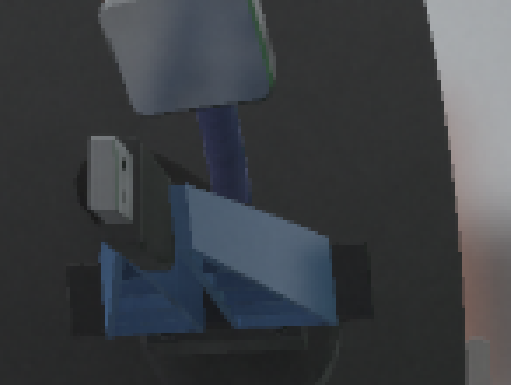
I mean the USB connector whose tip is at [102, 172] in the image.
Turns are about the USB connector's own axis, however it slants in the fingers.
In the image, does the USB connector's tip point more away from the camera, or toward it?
toward
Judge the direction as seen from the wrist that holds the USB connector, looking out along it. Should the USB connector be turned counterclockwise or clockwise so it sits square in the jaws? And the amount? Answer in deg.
clockwise, 7°
